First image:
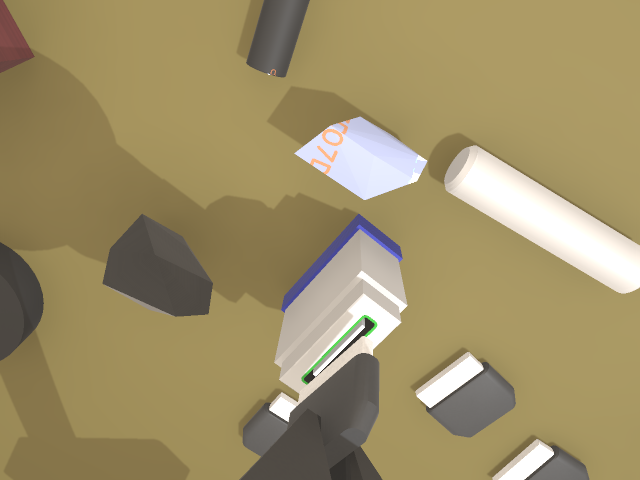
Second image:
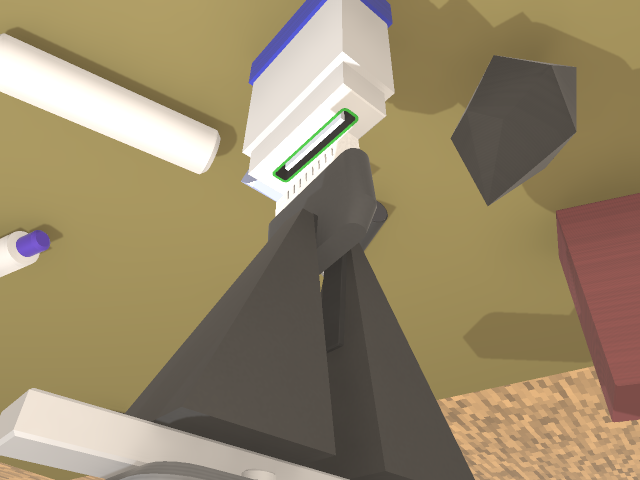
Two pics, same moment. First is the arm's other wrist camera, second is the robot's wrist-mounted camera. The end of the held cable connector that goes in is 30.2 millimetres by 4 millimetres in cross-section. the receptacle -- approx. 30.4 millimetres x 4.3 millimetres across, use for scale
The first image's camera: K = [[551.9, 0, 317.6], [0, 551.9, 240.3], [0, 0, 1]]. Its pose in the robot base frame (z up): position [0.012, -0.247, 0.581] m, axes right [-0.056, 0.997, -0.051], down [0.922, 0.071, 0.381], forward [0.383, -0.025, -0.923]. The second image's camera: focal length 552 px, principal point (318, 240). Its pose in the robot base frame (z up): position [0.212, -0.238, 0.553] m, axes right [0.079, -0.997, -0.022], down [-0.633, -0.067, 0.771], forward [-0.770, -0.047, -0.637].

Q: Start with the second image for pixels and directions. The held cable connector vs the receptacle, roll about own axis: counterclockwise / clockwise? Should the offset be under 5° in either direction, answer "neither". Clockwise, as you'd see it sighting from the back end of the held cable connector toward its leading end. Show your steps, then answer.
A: Across its leading end, its midline runs from (309, 168) to (320, 176)
Matched to the receptacle, that would run from (309, 168) to (320, 176)
So it's rolled about 0°
Answer: neither

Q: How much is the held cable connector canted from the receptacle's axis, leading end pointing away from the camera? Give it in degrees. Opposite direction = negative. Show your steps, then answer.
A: If it were straight, the held cable connector would be seen about 43° from end-on
It's seen about 37° from end-on
Its back end leans 43 - 37 = 6° towards the camera, so its leading end points away from the camera
Answer: 6

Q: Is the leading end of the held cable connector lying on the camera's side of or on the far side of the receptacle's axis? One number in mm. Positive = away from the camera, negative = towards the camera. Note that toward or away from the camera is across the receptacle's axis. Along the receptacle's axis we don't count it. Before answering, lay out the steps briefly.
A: The second image: leading end at (315, 172), receptacle at (313, 147)
The first image: leading end at (335, 367), receptacle at (338, 352)
Let g be the gap along the axis, d the offset away from the second image's camera, and s the offset to the right in the second image
s ≈ 0.8 mm
In the second image it looks 6.6 mm out along the axis: 0.65 g + 0.76 d = 6.6
In the first image it looks 4.4 mm out along the axis: 0.56 g - 0.83 d = 4.4
Solving: g = 9.1 mm, d = 0.9 mm
Answer: 0.9

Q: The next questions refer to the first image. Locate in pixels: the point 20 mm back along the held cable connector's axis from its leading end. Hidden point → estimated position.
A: (329, 419)

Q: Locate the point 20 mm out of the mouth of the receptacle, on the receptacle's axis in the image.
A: (337, 393)

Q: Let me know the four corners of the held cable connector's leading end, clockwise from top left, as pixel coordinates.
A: (299, 391), (363, 334), (374, 342), (309, 398)

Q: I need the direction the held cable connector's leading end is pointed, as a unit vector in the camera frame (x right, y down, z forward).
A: [0.10, -0.48, 0.87]

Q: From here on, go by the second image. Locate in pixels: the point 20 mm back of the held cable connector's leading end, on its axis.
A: (317, 222)

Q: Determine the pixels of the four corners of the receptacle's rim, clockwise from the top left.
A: (274, 174), (344, 109), (356, 118), (285, 181)

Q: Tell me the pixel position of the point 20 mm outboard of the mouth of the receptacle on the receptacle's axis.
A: (311, 200)

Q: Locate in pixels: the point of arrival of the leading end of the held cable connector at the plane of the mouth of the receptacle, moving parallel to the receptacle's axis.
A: (316, 150)

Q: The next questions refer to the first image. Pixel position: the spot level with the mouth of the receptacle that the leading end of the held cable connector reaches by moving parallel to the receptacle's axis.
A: (335, 350)

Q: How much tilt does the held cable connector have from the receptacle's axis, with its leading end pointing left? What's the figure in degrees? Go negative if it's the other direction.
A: -3

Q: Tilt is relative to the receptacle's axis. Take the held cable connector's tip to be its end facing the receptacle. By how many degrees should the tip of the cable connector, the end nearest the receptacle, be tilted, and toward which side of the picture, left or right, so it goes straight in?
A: 3° to the left
